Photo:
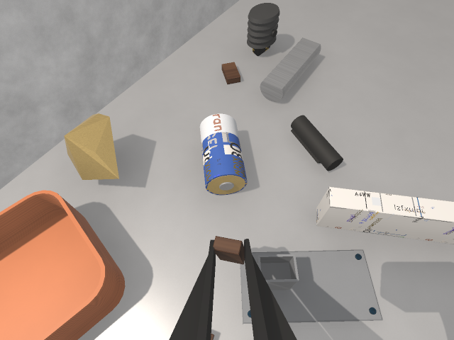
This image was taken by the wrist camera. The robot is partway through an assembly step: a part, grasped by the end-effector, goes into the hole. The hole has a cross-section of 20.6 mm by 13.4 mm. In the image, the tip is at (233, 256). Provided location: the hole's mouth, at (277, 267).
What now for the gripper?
Swing the part's top 8° to the right and 2° toward the top of the picture, pivoting on its tip. Turn it 15° anticlockwise, as seen from its top. Move the part 27.1 mm to the right and 6.3 mm toward the bottom of the picture. Then push it straight in.
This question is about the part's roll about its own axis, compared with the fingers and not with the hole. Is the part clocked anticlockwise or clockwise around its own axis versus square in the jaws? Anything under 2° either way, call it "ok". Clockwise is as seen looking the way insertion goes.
Clockwise
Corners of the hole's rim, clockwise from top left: (260, 257), (293, 256), (296, 278), (261, 279)
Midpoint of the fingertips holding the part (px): (229, 246)
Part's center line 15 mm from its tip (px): (229, 250)
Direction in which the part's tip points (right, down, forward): [0.15, 0.49, 0.86]
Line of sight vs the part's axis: 15°
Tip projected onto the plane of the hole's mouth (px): (233, 257)
